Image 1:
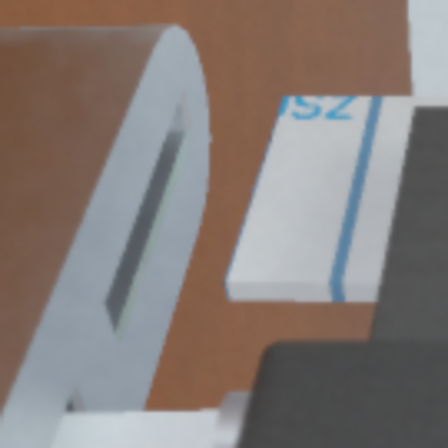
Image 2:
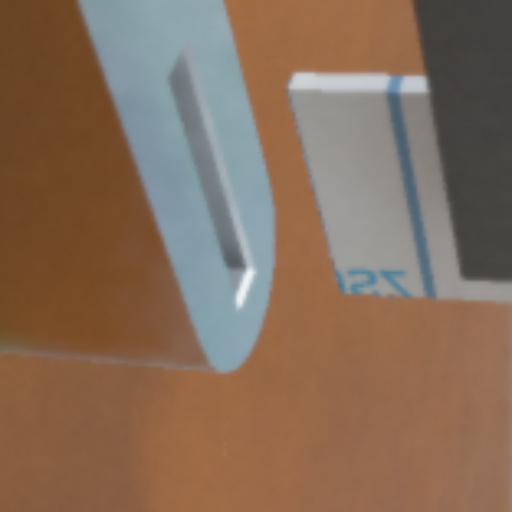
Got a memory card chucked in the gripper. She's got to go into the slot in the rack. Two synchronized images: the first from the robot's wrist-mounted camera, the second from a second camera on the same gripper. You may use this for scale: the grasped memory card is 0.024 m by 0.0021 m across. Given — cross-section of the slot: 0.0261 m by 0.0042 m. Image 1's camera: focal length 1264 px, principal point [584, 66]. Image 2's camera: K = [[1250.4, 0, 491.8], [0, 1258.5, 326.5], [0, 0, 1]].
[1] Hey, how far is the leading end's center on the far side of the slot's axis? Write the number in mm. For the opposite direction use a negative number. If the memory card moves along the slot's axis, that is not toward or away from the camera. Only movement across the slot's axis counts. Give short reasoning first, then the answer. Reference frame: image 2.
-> Image 2: leading end at [317, 191], slot at [215, 184]
Image 1: leading end at [257, 189], slot at [154, 207]
Let g be the gap along the axis, d the offset away from image 2's camera, and s the offset downward in image 2
s ≈ 0.0 mm
In image 2 it looks 8.8 mm out along the axis: 0.93 g + 0.36 d = 8.8
In image 1 it looks -1.3 mm across the axis (down is positive): -1.0 d + 0.02 s = -1.3
Solving: g = 9.0 mm, d = 1.3 mm
Answer: +1.3

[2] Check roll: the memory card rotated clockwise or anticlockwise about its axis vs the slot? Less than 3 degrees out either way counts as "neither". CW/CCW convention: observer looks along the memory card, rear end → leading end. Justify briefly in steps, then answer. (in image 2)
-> Across its leading end, its midline runs from [288, 80] to [341, 284]
Matched to the slot, that would run from [288, 80] to [341, 284]
So it's rolled about 0°
Answer: neither

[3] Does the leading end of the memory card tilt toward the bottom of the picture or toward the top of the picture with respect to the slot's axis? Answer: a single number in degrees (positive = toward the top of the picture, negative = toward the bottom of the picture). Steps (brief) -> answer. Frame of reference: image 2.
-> Leading end at [317, 191]
10 mm back along its center line: [427, 195]
If it were straight, that would be at [427, 198]
The difference has a component of 3.3 px toward the top of the picture
At about 11.59 px/mm, that's 3.3 / 11.59 = 0.3 mm
Its rear end leans asin(0.3 / 10) = 2° that way, so its leading end points toward the bottom of the picture
Answer: -2

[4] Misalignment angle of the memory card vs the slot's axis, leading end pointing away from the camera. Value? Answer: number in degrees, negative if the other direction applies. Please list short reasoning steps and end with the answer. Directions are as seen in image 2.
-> If it were straight, the memory card would be seen about 73° from end-on
It's seen about 72° from end-on
Its rear end leans 73 - 72 = 1° nearer to the camera, so its leading end points further from the camera
Answer: +1

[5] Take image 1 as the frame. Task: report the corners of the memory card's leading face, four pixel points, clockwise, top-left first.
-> [282, 95], [286, 113], [227, 300], [222, 282]

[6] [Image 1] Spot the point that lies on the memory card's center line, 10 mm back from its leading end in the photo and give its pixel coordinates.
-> [371, 190]

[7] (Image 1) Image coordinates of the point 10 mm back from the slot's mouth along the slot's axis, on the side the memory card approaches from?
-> [270, 205]

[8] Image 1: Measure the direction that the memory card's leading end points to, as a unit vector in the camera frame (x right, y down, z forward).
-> [-1.00, 0.00, 0.01]

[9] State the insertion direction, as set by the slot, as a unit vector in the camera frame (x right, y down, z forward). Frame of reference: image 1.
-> [-1.00, 0.02, -0.02]

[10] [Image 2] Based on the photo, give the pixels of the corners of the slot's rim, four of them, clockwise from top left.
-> [188, 47], [252, 270], [239, 302], [171, 79]

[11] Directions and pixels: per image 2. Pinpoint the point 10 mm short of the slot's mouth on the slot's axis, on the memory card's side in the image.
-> [325, 192]

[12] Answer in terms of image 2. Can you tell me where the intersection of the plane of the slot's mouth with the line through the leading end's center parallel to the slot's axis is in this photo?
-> [221, 184]

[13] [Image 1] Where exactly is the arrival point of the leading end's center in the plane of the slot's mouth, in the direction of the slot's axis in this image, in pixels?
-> [154, 191]
